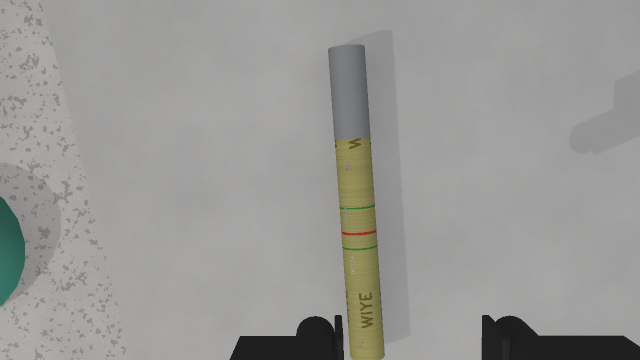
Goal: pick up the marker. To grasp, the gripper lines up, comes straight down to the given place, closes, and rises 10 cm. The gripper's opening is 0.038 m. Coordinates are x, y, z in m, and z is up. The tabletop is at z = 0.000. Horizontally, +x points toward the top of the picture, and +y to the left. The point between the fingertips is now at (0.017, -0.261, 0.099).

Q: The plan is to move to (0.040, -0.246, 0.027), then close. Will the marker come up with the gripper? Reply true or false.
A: false
